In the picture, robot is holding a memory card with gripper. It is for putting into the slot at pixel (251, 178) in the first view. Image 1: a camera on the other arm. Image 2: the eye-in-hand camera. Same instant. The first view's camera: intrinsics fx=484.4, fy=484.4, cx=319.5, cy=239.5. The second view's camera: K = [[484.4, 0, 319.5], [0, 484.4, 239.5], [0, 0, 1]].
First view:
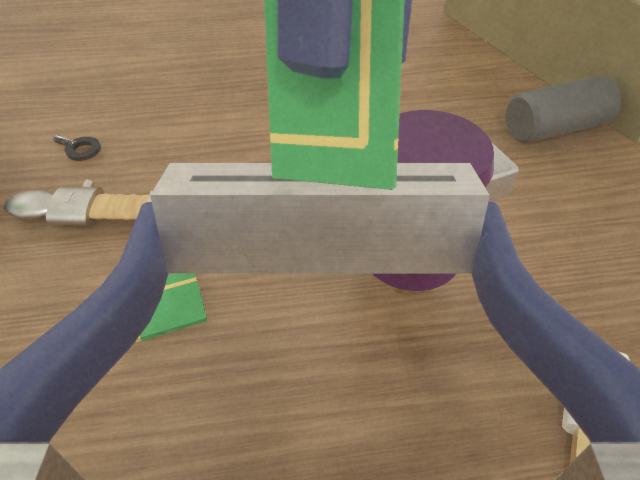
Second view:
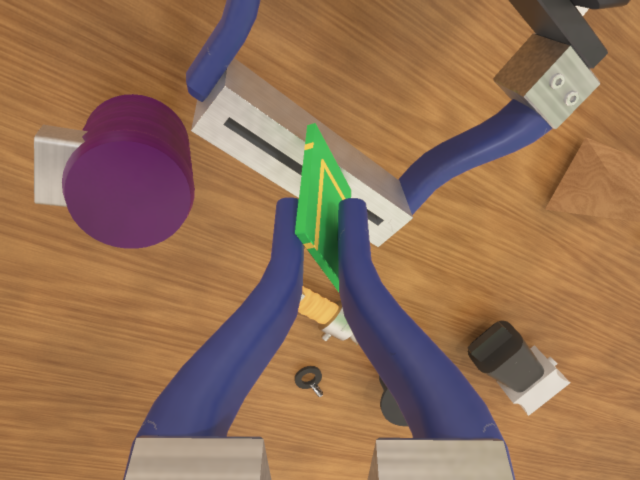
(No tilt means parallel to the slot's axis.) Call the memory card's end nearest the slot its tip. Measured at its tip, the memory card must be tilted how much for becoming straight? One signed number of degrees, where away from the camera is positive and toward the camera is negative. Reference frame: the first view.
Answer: +14°

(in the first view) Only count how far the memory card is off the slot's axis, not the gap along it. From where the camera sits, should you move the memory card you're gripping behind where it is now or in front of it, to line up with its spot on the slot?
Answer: Behind

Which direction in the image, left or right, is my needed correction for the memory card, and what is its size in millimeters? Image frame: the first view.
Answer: Left, 15 mm
